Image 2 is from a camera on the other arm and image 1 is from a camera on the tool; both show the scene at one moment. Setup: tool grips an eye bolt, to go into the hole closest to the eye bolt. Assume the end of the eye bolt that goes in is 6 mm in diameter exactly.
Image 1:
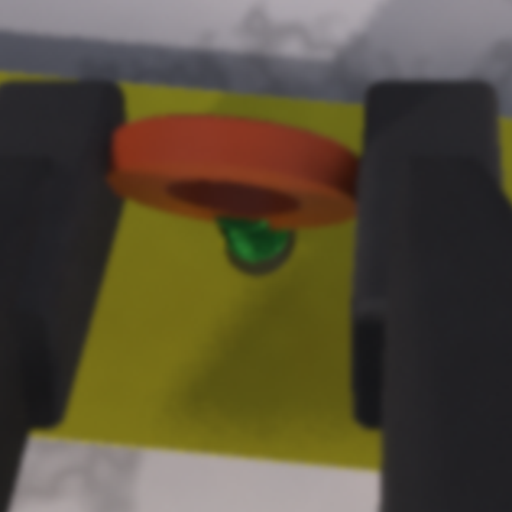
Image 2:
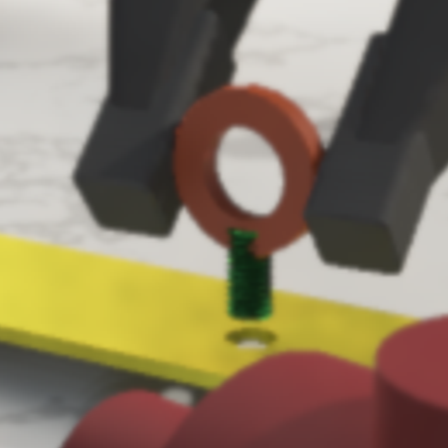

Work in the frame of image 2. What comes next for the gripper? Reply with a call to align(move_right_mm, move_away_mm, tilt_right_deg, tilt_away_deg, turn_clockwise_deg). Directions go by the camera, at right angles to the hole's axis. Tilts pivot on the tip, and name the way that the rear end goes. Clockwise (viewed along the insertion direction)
align(0.1, 0.2, 0, 0, 0)
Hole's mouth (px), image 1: [258, 236]
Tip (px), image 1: [256, 225]
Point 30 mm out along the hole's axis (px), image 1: [221, 140]
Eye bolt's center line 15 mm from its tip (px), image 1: [239, 181]
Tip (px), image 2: [250, 314]
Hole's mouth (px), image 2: [251, 337]
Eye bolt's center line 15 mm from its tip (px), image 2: [249, 191]
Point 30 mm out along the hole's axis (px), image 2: [251, 84]
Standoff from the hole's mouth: 2.9 mm
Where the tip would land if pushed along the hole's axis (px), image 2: [250, 337]
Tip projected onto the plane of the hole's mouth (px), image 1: [259, 233]

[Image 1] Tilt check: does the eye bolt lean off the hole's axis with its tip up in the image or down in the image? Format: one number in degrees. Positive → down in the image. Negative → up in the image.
0
